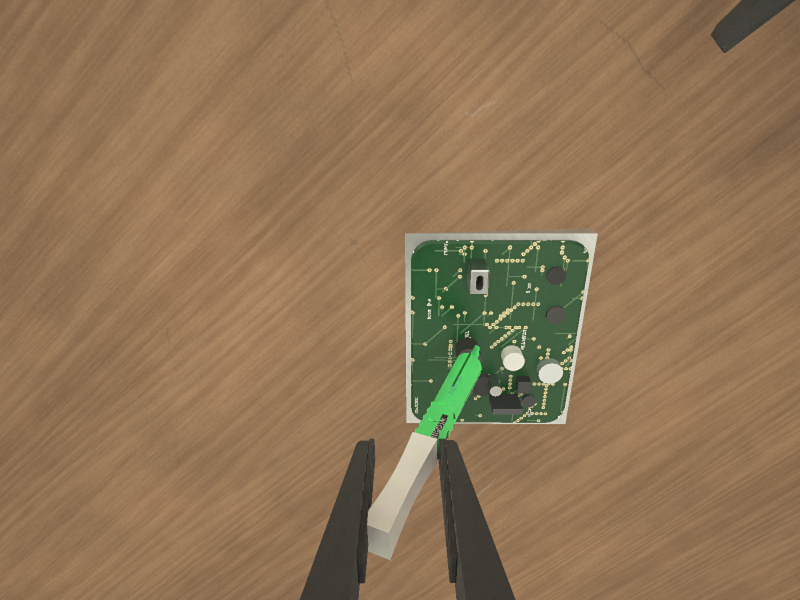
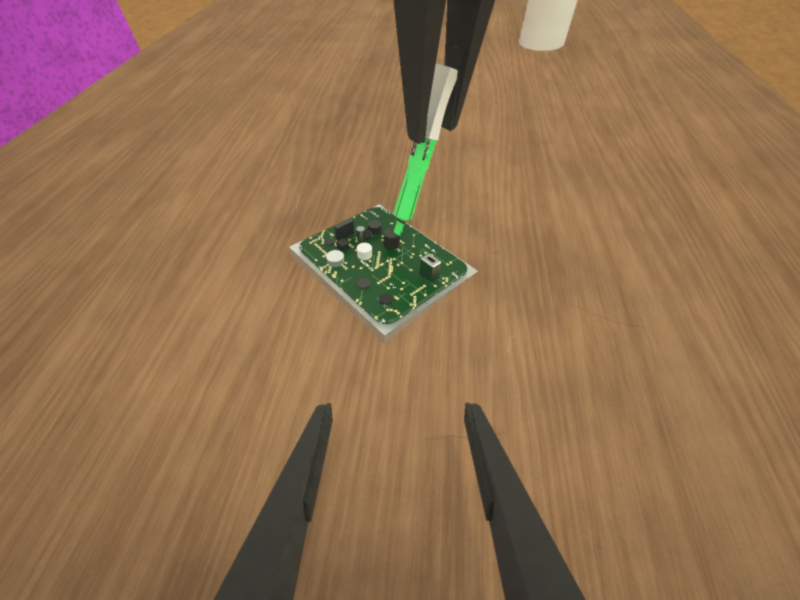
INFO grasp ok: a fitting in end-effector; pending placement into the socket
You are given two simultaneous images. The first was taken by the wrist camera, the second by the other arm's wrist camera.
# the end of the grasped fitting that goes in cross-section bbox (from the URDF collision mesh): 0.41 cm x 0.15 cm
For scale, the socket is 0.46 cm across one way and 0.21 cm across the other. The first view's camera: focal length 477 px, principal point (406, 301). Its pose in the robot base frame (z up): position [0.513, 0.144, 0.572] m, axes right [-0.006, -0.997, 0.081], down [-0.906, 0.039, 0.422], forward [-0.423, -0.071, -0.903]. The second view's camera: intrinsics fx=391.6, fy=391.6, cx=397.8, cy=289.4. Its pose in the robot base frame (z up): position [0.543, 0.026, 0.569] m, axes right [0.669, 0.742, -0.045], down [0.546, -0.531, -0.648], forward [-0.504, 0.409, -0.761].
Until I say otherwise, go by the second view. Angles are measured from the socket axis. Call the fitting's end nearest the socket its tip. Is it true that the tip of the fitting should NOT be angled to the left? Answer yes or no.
yes
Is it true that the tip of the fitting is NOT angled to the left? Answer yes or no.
no
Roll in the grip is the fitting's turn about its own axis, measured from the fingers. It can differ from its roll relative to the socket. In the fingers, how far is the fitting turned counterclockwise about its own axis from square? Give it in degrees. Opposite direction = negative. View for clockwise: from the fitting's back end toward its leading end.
1
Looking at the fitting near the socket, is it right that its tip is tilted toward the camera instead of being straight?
Yes
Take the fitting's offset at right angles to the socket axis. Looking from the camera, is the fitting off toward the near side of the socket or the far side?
Far side
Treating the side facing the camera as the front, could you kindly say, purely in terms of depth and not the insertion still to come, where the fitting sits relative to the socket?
Behind it
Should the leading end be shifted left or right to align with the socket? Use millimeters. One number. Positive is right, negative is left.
15.9
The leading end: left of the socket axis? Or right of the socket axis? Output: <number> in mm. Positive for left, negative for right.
15.9
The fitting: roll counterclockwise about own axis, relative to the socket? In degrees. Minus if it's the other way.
0
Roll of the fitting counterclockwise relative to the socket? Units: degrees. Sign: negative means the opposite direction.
0
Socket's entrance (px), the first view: (479, 283)
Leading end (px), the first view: (476, 350)
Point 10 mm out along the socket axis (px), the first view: (484, 297)
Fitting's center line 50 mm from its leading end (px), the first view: (413, 468)
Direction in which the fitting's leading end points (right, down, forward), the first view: [0.39, -0.43, 0.81]
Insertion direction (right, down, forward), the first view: [0.02, -0.42, 0.91]
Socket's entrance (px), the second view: (431, 259)
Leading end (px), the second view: (397, 233)
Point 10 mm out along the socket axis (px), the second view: (433, 241)
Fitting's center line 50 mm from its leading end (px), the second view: (431, 119)
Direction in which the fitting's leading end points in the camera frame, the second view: [-0.28, 0.84, 0.46]
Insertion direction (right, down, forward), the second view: [-0.03, 0.70, 0.72]
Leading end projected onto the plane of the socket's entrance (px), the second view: (397, 235)
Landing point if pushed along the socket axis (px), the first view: (476, 348)
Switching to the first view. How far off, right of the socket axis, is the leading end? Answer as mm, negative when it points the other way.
-5.8
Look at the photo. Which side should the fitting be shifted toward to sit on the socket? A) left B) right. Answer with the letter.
B
